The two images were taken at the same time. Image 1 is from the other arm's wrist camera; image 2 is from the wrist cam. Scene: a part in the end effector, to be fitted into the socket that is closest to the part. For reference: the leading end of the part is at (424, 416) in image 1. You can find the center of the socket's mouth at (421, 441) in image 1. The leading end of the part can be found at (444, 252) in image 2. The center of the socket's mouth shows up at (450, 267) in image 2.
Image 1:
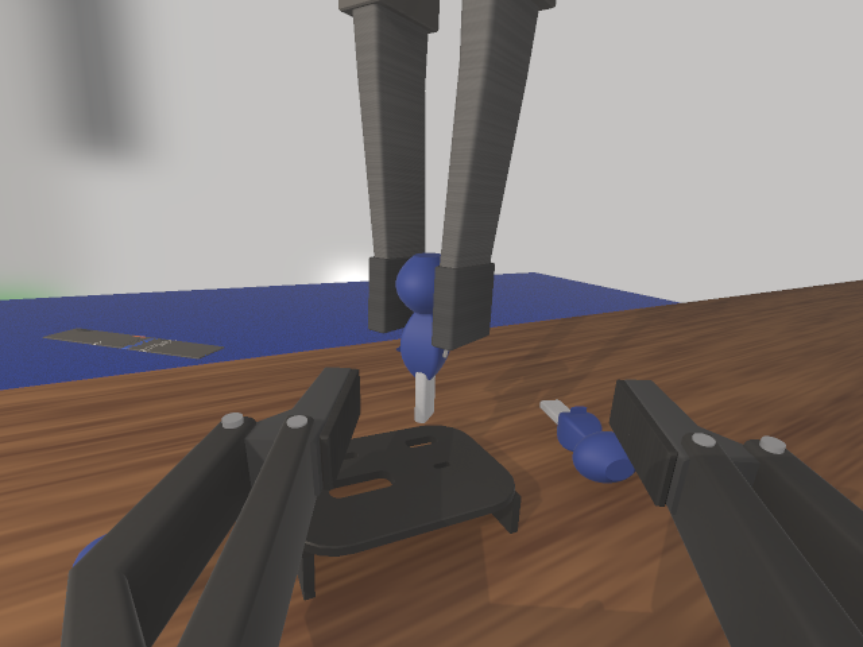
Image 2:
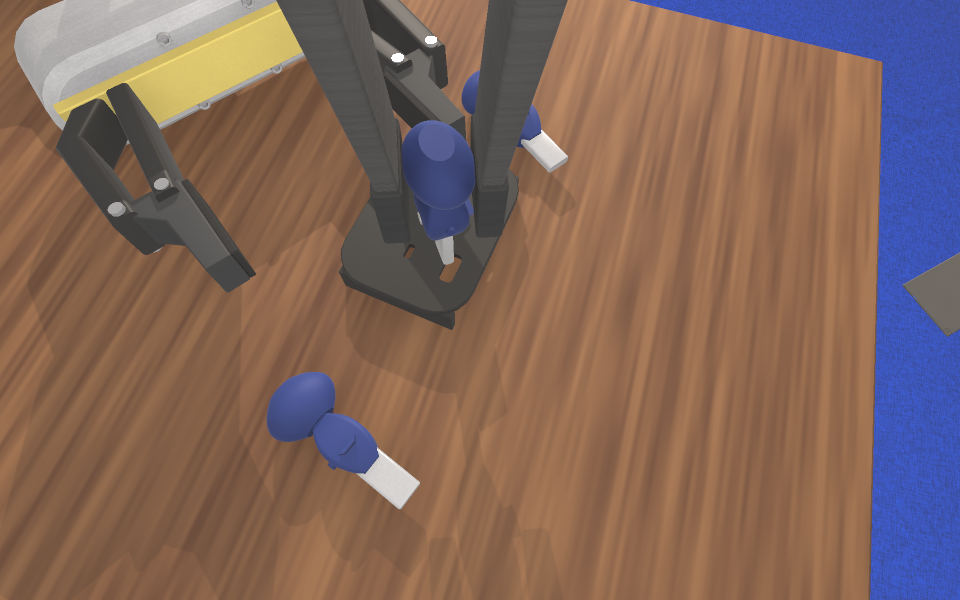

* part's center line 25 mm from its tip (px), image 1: (426, 353)
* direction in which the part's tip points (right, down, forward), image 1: [-0.03, 0.96, 0.29]
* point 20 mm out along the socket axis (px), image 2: (449, 243)
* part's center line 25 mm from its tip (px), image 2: (441, 214)
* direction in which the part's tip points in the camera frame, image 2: [-0.03, 0.40, 0.92]
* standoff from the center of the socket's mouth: 1.14 cm
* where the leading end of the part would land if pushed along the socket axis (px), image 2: (445, 265)
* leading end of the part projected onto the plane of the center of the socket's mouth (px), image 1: (423, 444)
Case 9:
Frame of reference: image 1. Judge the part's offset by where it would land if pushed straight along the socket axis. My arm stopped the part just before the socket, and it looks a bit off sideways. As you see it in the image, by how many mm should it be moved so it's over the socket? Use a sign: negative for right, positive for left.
+0.9 mm
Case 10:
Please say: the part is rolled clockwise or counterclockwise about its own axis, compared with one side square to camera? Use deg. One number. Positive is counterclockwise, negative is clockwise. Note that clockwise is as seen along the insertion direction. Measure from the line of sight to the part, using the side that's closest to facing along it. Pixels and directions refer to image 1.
-21
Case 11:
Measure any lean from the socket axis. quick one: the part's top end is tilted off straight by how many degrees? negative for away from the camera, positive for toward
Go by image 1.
+2°
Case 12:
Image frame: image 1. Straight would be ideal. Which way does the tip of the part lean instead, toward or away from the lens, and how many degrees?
Away from the lens, 2°
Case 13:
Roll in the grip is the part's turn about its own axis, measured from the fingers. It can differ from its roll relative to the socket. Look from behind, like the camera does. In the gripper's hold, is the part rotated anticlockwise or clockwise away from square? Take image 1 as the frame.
It's rotated anticlockwise by 15 degrees.
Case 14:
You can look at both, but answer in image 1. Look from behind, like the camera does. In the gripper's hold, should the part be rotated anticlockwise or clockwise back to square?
It should be rotated clockwise by 15 degrees.
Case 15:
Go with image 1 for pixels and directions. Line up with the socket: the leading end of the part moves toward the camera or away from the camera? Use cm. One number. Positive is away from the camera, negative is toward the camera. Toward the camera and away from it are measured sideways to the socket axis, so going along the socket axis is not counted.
0.19
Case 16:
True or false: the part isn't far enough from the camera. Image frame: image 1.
True
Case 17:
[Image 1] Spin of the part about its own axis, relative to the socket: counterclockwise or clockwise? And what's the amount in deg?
counterclockwise, 44°
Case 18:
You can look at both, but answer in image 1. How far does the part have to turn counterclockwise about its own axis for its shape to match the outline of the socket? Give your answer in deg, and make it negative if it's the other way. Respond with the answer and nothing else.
-44
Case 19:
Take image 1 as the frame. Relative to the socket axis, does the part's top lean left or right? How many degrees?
left, 1°
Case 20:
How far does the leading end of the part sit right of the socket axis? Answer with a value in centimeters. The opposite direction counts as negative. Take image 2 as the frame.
-0.19
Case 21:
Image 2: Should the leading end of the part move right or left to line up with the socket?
right
